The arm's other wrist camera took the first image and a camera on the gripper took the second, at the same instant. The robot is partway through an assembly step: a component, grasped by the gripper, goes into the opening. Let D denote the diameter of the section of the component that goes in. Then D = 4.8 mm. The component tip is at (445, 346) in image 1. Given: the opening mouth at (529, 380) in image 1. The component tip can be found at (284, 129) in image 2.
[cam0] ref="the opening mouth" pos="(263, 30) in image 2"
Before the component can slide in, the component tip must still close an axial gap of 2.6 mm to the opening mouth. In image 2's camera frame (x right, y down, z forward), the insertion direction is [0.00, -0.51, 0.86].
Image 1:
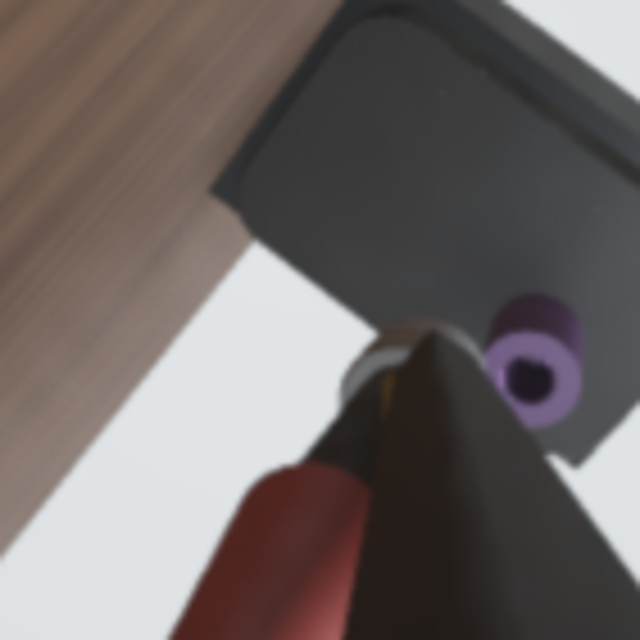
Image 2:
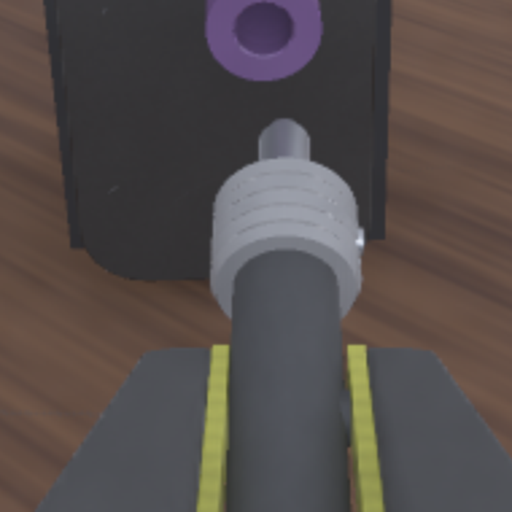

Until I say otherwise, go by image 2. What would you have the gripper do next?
Tilt the component's back end 2 degrees right and 5 degrees closer to the camera, pivoting on its leading end. Shift the component 1 mm left and 9 mm closer to the camera. Then slide it straight in.
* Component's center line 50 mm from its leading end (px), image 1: (317, 537)
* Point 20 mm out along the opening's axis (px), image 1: (515, 460)
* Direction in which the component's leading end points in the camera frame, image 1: [0.28, -0.15, 0.95]
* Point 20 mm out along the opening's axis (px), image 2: (270, 143)
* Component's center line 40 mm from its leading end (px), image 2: (287, 462)
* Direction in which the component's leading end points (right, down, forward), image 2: [0.03, -0.59, 0.81]
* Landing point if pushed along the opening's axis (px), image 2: (283, 116)
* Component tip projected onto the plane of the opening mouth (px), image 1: (448, 338)
